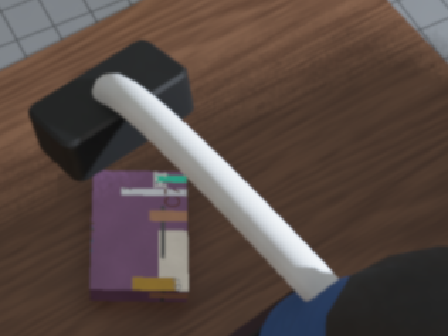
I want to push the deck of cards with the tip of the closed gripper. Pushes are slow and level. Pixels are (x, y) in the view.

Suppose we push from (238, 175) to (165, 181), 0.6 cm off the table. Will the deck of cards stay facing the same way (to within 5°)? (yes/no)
no

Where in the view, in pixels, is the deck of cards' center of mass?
(138, 235)

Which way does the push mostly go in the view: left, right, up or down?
left
